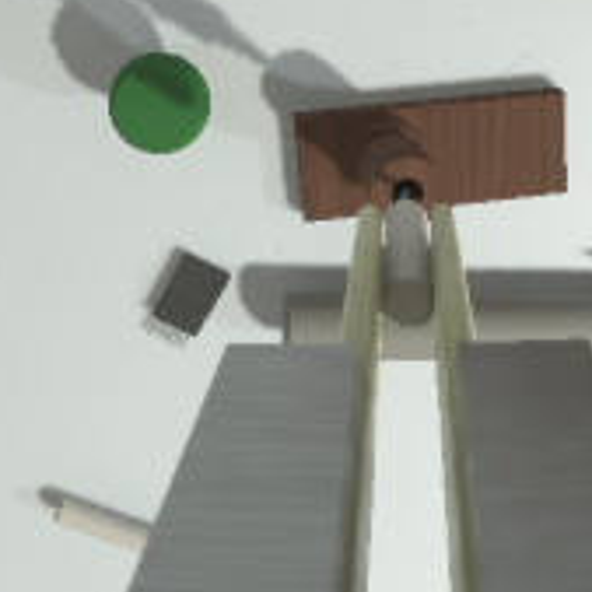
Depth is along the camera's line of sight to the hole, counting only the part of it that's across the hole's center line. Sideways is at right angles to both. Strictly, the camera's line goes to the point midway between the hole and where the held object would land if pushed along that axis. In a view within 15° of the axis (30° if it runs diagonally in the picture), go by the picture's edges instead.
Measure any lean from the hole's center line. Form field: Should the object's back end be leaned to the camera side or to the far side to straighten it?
The back end should be leaned 5.4° to the far side.
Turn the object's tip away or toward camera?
toward
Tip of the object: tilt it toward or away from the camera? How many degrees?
Toward, 5.4°
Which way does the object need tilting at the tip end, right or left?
Left
